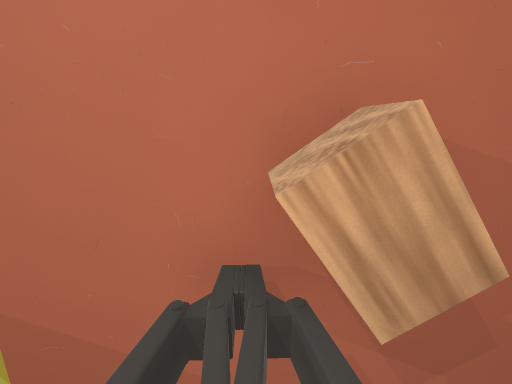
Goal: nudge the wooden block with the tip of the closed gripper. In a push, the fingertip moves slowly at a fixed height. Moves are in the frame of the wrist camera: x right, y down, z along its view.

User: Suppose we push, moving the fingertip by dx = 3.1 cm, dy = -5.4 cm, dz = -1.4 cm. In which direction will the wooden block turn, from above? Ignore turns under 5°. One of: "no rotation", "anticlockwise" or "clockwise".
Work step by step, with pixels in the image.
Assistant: The push goes from (241, 282) to (310, 172).
In the image, it goes mostly up.
The center of mass is at (370, 216). Projected to the push's height, it's at (359, 207).
The push's line passes left of the center of mass.
Pushing up, left of the center of mass, turns it clockwise.
Answer: clockwise
